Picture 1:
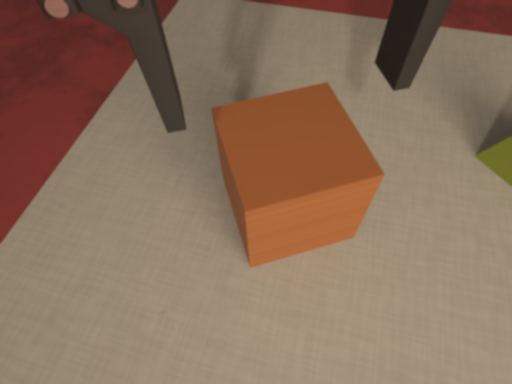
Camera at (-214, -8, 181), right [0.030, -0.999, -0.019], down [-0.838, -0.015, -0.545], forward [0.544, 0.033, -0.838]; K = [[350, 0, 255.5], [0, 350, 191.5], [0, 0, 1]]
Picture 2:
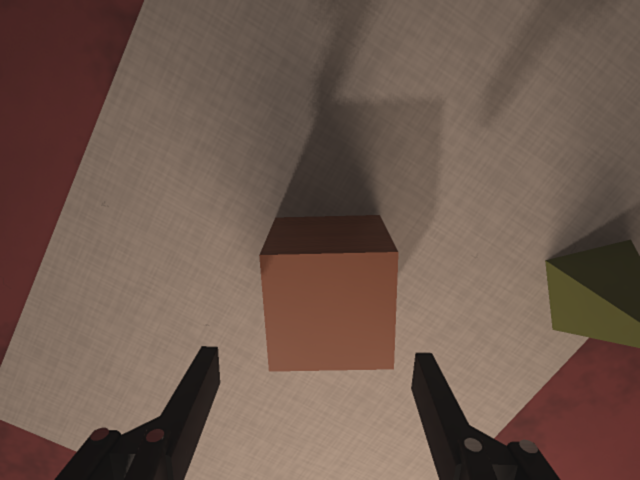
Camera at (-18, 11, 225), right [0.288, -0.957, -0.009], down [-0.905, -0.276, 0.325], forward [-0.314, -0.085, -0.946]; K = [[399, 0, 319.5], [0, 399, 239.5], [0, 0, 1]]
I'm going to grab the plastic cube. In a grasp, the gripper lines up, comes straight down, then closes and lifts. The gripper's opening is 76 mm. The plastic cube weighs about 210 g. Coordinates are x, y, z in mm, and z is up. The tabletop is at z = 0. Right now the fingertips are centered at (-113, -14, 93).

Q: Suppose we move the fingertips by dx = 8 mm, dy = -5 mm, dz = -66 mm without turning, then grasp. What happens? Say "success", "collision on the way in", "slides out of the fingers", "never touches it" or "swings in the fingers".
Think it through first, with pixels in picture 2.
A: Open fingertips: (260, 279) and (400, 283)
Their height above the table: 27 mm
Way in: clear.
The fingers overlap it by 34 mm from their tips.
Width at the pads: 61 mm
Once gripped, the pads press on it head-on.
Weight: about 210 g
Center of mass: (329, 286), 2 mm horizontally from the middle of where it's gripped
The pads can hold that.
Answer: success

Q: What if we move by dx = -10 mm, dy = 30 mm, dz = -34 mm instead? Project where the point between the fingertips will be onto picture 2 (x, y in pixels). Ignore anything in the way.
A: (251, 324)

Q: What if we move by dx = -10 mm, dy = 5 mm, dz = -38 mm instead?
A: (301, 333)

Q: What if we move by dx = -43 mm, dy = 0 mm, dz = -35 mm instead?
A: (293, 391)

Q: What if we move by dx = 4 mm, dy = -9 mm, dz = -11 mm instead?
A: (341, 348)
